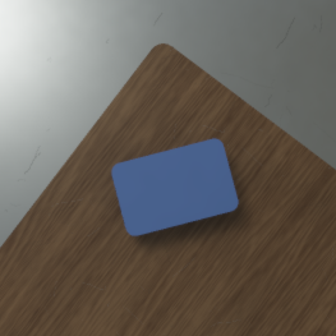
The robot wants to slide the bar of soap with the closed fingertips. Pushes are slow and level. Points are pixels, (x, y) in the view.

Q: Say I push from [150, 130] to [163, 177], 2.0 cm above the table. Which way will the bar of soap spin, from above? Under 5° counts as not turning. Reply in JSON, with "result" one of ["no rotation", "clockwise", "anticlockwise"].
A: {"result": "anticlockwise"}
